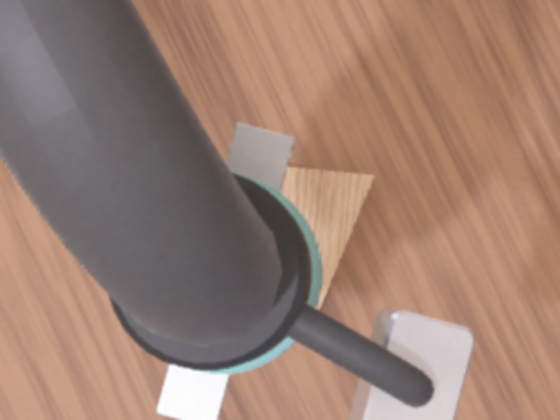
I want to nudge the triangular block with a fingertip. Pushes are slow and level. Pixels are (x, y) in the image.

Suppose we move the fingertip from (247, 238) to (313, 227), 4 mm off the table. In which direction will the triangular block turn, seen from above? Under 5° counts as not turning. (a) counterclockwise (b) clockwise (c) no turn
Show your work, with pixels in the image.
In the image, it goes mostly right.
The center of mass is at (320, 225).
The push's line passes through the center of mass.
Pushing right, through the center of mass, slides it with almost no turn.
Answer: c
